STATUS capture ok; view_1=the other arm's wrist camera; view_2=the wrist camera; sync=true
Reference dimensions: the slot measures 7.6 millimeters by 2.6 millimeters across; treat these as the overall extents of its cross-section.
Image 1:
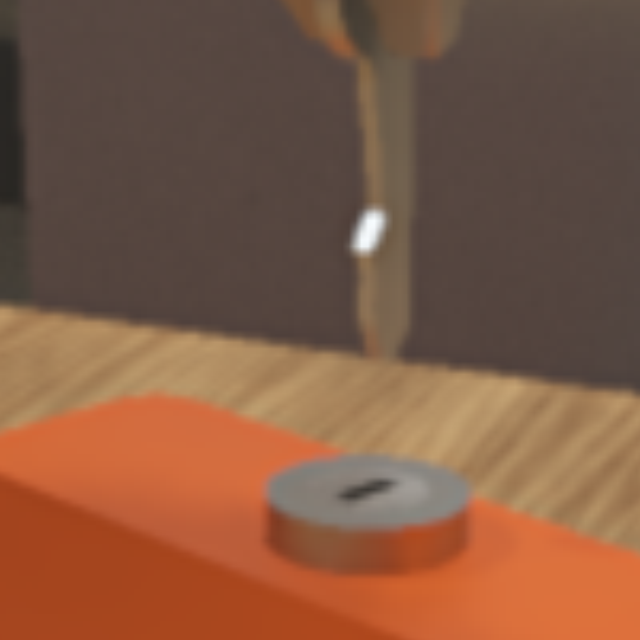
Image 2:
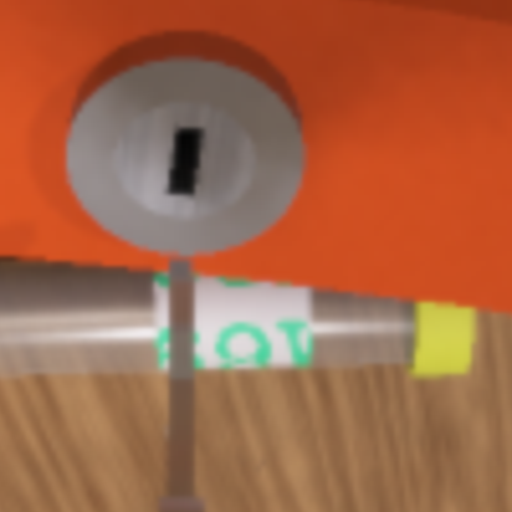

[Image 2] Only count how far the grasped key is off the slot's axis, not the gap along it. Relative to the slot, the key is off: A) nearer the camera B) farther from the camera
B

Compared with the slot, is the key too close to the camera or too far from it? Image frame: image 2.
Too far

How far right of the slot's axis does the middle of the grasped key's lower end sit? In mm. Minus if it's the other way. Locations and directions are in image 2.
-0.1

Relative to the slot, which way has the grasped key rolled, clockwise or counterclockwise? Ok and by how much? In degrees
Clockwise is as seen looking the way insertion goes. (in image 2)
6° counterclockwise
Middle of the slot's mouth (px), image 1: x=368, y=490
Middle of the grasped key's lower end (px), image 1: x=381, y=359
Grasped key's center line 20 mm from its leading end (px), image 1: x=383, y=166
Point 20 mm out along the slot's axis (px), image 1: x=371, y=306
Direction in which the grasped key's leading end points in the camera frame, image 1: [0.00, 0.90, 0.44]
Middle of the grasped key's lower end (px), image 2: x=181, y=267
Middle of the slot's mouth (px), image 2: x=185, y=161
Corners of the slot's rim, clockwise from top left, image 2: x=176, y=126, x=204, y=129, x=193, y=196, x=166, y=193
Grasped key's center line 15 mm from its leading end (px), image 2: x=180, y=388
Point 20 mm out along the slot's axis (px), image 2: x=182, y=297
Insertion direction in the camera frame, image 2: [0.03, -0.77, 0.63]
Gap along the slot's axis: 14.0 mm
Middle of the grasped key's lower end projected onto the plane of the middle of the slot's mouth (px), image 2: x=183, y=175
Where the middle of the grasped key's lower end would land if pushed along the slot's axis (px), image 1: x=378, y=486

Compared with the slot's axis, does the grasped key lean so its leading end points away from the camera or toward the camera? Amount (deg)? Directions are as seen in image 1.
1° toward

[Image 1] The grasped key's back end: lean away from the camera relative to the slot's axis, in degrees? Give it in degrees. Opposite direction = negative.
1

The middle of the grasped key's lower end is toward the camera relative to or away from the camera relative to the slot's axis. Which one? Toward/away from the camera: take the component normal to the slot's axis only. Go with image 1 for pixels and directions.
Away

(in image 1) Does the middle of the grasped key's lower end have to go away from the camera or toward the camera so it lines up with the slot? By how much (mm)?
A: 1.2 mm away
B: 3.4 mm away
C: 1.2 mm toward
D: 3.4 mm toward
C
